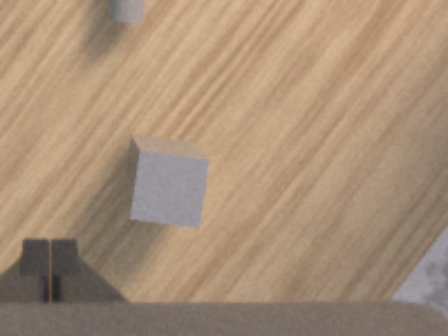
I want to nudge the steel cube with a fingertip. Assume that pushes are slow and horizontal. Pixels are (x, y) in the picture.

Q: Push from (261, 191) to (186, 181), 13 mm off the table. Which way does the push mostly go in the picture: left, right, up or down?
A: left

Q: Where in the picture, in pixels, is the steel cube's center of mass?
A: (163, 179)

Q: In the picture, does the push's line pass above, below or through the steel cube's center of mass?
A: Through it

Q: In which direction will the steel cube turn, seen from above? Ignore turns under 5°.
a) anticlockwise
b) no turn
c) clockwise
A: b
